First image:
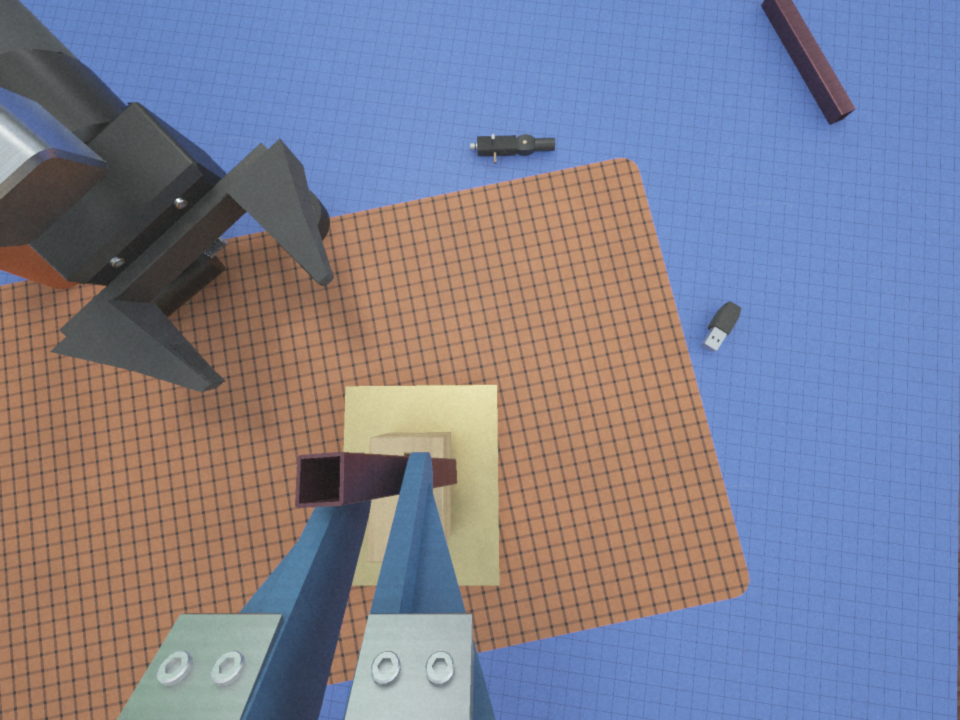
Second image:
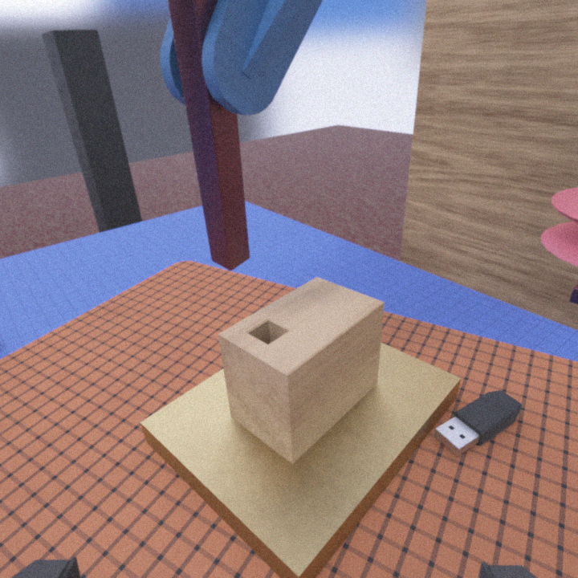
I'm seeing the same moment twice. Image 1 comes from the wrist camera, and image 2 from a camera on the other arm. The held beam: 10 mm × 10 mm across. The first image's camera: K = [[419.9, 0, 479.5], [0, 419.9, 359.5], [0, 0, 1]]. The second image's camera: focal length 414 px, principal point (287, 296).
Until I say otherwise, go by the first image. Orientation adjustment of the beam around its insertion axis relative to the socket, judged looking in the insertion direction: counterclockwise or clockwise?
clockwise

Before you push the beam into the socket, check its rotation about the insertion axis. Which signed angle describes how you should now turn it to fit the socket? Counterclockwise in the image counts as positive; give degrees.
-4°

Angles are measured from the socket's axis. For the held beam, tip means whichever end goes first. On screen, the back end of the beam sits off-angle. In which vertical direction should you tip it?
Down

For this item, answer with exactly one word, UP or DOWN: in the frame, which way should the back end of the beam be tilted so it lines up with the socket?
DOWN

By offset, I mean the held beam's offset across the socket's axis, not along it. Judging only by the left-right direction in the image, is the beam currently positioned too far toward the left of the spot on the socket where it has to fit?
No

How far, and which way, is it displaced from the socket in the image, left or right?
16.2 mm right

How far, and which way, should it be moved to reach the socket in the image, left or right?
16.2 mm left

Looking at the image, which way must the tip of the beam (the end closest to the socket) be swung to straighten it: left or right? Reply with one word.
left

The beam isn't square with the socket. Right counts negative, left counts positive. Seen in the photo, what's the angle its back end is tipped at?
9°

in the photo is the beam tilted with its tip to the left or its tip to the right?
right
